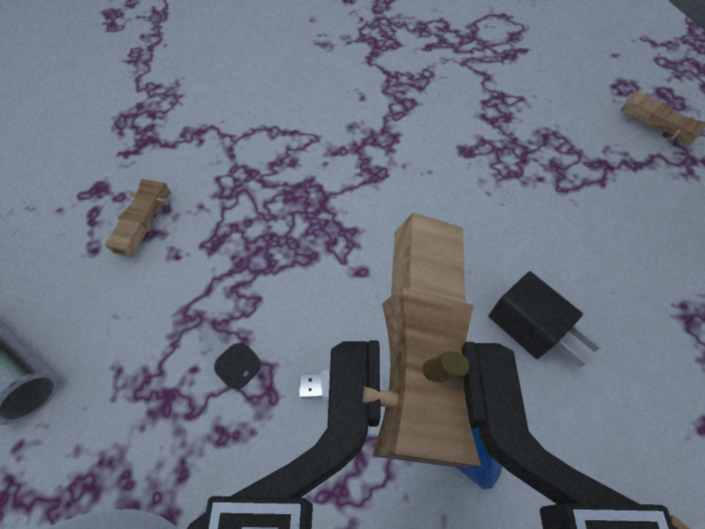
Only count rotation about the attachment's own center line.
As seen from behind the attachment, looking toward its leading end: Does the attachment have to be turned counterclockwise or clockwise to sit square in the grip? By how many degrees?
21 degrees counterclockwise
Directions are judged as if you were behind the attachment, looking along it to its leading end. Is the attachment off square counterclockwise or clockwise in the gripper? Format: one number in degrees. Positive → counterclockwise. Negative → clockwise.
-21
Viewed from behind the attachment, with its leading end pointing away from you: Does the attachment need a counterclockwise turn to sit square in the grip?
yes
